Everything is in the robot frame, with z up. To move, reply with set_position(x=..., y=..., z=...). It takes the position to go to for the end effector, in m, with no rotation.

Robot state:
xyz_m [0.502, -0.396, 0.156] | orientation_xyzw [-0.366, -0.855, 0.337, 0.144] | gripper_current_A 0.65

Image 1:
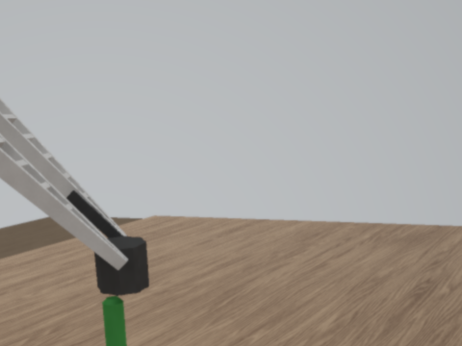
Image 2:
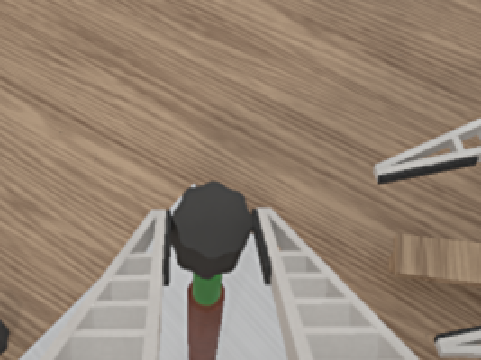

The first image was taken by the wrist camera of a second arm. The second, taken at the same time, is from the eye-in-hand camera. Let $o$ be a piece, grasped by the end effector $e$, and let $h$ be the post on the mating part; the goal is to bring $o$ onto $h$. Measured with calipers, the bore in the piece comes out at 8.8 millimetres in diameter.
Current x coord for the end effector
0.502 m
